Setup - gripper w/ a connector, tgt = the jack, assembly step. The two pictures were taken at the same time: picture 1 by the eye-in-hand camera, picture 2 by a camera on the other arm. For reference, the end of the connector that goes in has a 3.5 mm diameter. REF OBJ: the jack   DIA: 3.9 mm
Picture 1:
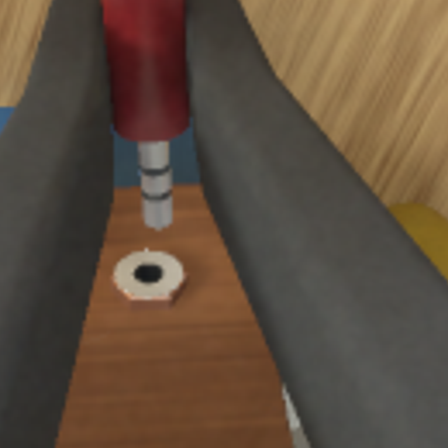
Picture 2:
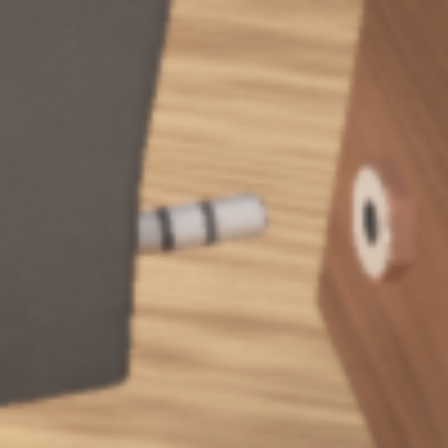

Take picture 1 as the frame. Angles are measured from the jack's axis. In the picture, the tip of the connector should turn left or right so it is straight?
left

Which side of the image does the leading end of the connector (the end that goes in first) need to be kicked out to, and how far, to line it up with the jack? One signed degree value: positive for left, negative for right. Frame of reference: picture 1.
3°

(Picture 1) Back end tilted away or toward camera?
away

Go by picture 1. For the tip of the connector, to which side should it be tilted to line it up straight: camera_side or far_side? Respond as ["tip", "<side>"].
["tip", "far_side"]

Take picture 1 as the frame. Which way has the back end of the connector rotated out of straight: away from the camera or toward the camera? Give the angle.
Away from the camera, 3°

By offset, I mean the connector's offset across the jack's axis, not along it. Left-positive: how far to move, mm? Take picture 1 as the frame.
1.3 mm

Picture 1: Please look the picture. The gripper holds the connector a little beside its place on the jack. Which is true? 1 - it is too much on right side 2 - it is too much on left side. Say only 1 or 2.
1
